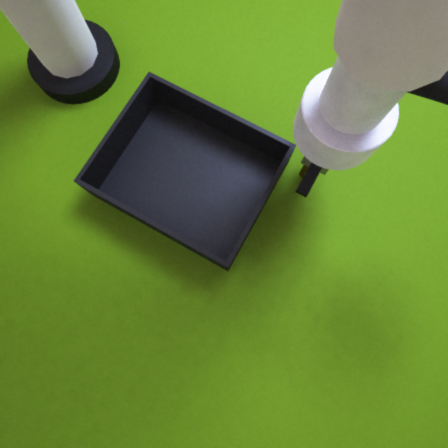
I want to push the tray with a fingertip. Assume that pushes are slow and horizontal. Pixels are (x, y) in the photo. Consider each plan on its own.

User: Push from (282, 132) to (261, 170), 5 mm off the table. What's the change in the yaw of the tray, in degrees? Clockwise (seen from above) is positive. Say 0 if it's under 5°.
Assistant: 12

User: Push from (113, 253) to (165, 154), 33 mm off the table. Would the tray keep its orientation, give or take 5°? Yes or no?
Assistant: No

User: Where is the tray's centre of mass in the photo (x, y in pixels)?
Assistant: (189, 174)

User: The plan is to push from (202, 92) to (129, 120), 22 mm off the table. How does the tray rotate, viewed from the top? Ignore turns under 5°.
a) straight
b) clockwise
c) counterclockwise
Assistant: c

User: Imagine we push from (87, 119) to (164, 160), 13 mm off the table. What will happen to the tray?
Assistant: It slides along with almost no turn.

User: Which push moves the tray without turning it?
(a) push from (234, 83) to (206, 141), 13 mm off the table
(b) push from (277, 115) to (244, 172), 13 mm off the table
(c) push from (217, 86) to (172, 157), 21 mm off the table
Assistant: (a)

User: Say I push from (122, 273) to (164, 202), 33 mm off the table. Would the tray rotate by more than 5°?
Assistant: No.

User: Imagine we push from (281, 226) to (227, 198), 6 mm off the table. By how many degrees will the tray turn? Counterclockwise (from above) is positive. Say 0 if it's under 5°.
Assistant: 0

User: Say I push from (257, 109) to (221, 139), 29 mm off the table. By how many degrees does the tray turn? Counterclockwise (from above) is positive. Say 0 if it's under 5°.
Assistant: 0

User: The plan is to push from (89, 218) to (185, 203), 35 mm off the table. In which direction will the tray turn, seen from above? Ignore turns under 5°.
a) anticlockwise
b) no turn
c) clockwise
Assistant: a

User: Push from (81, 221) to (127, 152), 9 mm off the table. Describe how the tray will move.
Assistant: It slides, and turns clockwise by about 25° (seen from above).

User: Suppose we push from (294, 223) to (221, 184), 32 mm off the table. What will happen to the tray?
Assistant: It slides along with almost no turn.
